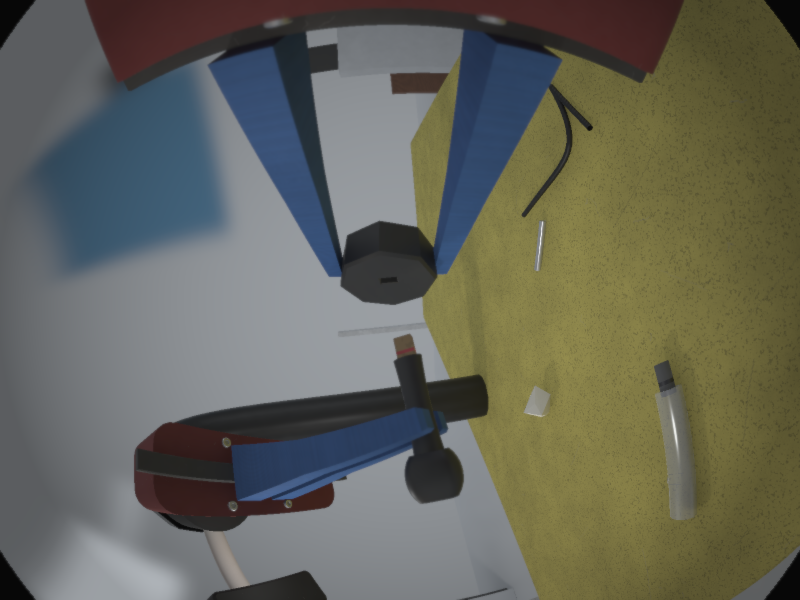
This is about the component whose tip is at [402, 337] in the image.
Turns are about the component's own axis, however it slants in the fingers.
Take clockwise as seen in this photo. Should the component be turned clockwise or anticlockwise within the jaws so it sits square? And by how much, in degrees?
15 degrees anticlockwise

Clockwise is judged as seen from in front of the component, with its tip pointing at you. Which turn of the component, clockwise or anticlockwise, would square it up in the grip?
Clockwise

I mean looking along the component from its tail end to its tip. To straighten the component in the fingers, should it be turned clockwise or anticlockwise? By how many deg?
15 degrees anticlockwise
